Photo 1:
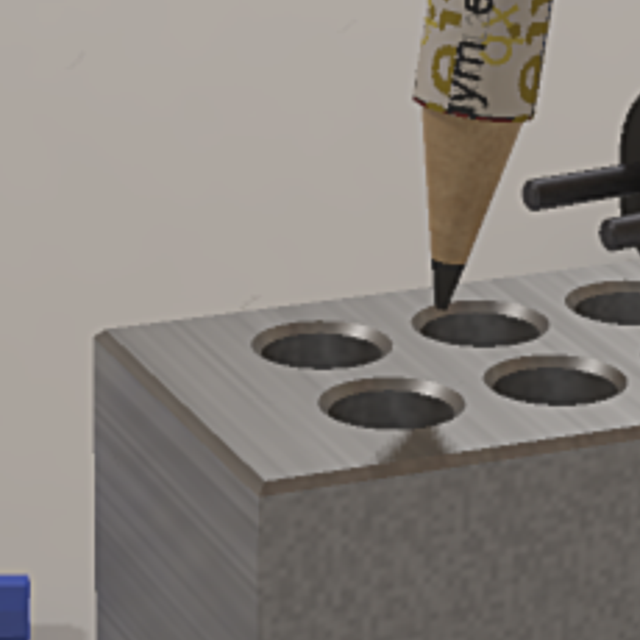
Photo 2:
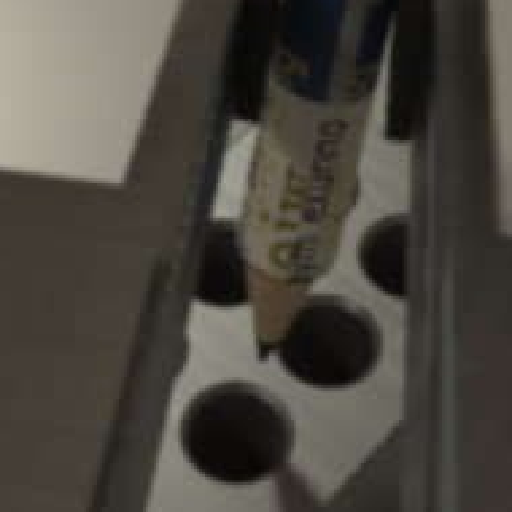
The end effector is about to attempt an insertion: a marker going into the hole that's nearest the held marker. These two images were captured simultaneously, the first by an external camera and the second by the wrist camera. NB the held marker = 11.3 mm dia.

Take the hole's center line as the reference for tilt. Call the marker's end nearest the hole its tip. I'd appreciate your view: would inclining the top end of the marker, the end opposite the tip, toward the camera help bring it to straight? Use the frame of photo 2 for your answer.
Yes
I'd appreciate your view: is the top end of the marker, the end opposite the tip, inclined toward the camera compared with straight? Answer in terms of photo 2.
No
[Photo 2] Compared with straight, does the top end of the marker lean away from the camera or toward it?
away
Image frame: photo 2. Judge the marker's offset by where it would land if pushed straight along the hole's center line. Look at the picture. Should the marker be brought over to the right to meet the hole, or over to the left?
left
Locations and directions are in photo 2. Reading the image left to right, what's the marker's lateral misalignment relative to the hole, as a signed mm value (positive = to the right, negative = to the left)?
+2.2 mm
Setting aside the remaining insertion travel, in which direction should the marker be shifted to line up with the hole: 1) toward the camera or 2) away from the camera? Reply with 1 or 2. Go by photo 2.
1
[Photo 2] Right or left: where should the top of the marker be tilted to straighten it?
left
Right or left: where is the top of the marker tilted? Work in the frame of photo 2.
right
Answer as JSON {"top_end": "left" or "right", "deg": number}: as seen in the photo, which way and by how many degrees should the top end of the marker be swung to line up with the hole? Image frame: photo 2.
{"top_end": "left", "deg": 4}
